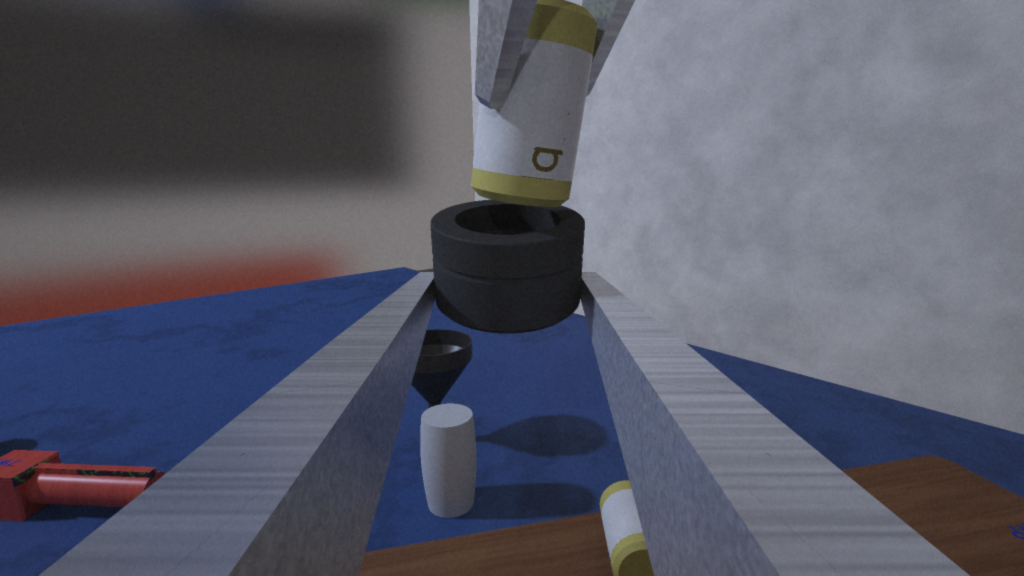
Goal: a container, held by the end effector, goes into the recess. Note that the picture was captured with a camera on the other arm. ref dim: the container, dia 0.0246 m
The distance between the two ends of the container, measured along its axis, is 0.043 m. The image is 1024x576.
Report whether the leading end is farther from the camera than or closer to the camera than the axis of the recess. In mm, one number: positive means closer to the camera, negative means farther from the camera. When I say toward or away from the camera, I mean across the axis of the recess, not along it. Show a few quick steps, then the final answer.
Leading end at (519, 199), recess at (507, 218)
Gap along the axis ≈ 5.7 mm
Pushed straight in, it lands at (518, 221)
Its miss has a component of 3.7 px closer to the camera
Scale that way ≈ 1.13 px/mm
Offset = 3.7 / 1.13 = 3.3 mm
Answer: 3.3

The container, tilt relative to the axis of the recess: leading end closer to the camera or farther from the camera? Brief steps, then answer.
If it were straight, the container would be seen about 75° from end-on
It's seen about 84° from end-on
Its rear end leans 84 - 75 = 9° farther from the camera, so its leading end points closer to the camera
Answer: Closer

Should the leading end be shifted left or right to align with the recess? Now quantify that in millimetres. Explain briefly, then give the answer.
Leading end at (519, 199), recess at (507, 218)
Gap along the axis ≈ 5.7 mm
Pushed straight in, it lands at (518, 221)
Its miss has a component of 11.2 px right
Scale that way ≈ 3.89 px/mm
Offset = 11.2 / 3.89 = 2.9 mm
Answer: 2.9 mm left

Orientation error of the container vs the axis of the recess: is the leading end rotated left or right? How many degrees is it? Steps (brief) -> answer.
Leading end at (519, 199)
30 mm back along its center line: (536, 70)
If it were straight, that would be at (520, 68)
The difference has a component of 17.0 px right
At about 4.37 px/mm, that's 17.0 / 4.37 = 3.9 mm
Its rear end leans asin(3.9 / 30) = 7° that way, so its leading end points left
Answer: 7 deg left

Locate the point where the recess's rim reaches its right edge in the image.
(560, 218)

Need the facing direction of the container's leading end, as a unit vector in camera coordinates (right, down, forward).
[-0.13, 0.95, 0.28]

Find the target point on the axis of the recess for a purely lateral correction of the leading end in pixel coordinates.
(507, 196)

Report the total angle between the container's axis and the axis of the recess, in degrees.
11
